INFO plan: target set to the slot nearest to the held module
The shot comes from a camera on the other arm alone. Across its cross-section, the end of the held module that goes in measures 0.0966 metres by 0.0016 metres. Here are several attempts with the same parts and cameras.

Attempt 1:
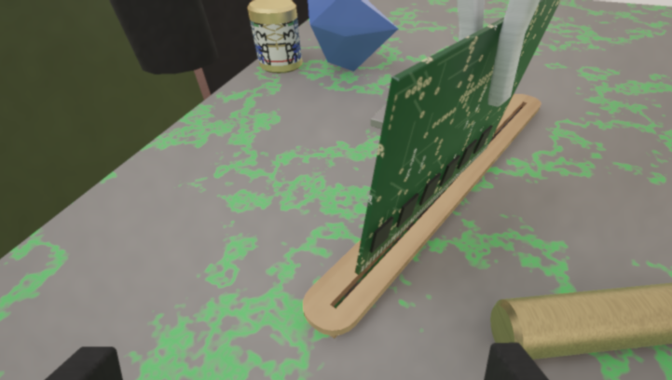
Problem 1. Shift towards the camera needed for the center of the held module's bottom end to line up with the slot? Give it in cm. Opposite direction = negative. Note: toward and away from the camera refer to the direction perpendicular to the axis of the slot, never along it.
0.27
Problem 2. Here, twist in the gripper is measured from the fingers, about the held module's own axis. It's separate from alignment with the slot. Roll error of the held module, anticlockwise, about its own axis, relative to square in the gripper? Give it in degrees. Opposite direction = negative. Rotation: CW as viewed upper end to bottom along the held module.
-0.1
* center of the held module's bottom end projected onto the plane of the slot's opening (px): [427, 227]

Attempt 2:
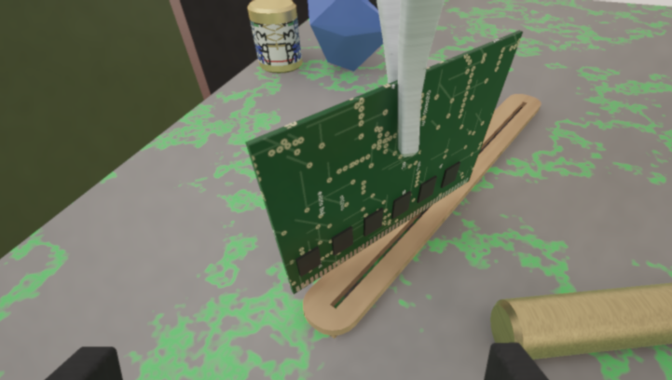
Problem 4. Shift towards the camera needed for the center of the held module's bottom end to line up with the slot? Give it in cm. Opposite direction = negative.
-0.54
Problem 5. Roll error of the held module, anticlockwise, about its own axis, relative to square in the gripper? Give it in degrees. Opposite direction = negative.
26.9
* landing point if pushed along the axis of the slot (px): [391, 236]

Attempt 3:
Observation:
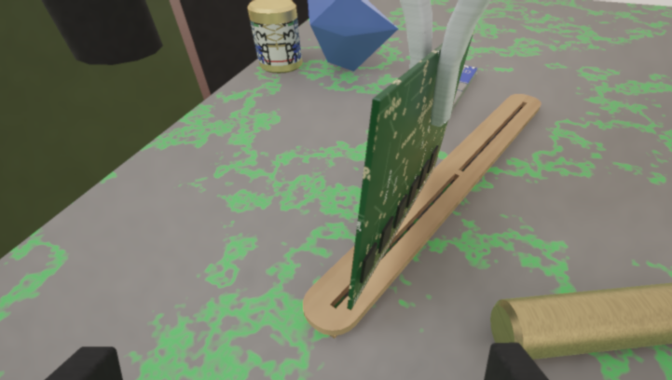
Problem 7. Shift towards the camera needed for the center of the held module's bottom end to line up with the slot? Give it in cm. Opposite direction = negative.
-0.48
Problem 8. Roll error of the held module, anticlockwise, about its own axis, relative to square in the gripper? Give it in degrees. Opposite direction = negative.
8.5
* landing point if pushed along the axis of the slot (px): [399, 235]

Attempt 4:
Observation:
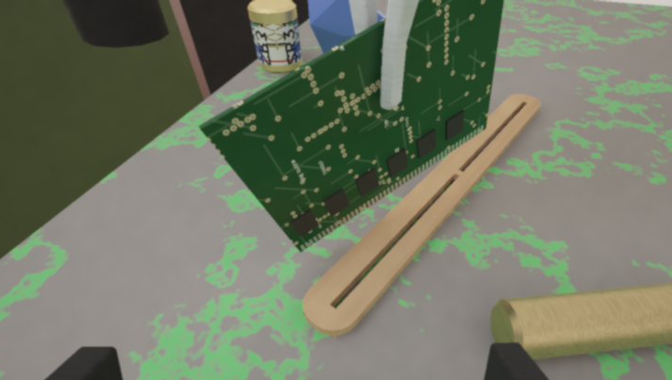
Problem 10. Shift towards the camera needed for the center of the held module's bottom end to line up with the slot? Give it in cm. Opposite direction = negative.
0.83
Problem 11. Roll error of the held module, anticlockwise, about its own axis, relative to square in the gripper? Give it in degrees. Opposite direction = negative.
-20.4
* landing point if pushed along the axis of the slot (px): [393, 214]

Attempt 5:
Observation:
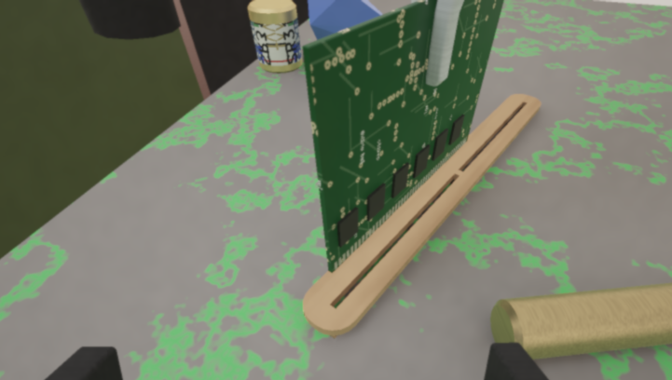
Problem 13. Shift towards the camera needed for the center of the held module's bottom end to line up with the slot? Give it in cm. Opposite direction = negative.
0.00
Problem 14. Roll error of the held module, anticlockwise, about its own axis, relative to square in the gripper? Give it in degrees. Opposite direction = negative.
0.0
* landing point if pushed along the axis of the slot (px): [406, 228]

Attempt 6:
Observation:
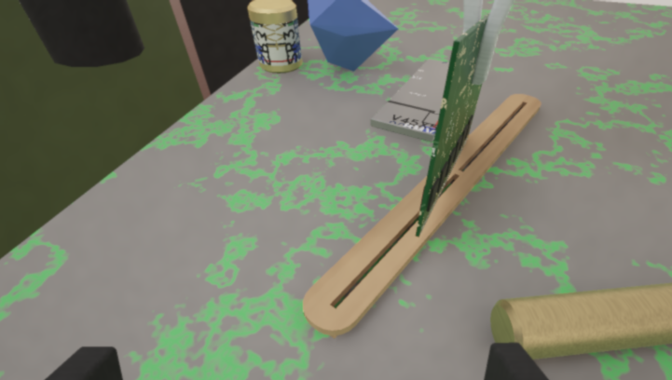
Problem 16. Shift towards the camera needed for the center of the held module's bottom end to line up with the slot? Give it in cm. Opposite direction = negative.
3.21
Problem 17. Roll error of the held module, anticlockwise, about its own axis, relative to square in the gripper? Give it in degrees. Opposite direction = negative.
0.0
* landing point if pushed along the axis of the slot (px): [444, 188]

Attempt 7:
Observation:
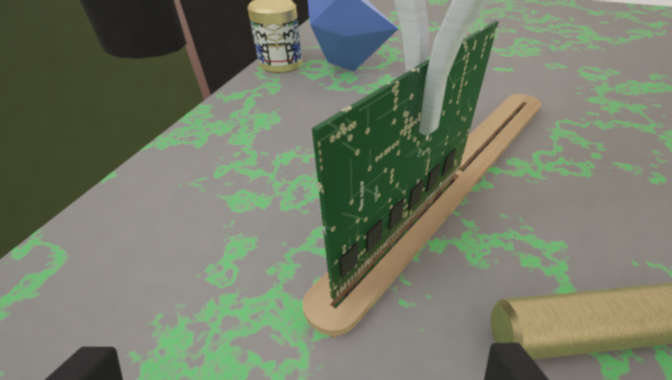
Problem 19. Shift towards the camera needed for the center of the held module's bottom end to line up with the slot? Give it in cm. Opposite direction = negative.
-0.02
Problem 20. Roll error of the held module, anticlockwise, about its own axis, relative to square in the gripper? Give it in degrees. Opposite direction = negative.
0.0
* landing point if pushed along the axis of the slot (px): [405, 228]

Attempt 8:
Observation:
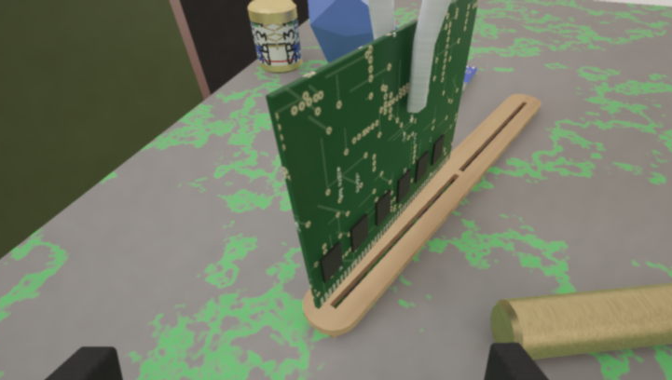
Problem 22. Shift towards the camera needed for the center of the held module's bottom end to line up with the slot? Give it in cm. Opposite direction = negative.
-0.92
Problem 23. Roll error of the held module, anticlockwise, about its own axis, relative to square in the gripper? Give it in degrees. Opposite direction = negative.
-29.8
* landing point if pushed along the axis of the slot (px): [393, 242]
